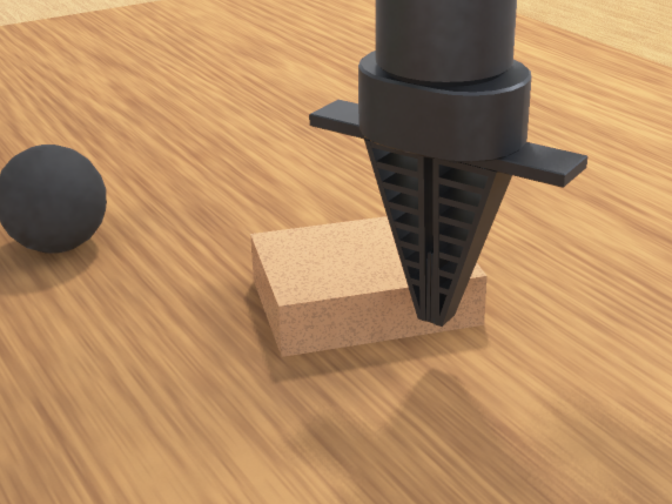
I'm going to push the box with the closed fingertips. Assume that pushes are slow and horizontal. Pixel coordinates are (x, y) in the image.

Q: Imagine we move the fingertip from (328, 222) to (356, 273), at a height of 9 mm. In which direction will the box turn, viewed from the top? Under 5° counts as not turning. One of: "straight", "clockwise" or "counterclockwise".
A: straight

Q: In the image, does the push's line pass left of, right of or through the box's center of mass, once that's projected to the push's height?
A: Through it

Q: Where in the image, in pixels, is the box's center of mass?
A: (364, 278)

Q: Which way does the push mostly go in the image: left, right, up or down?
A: down
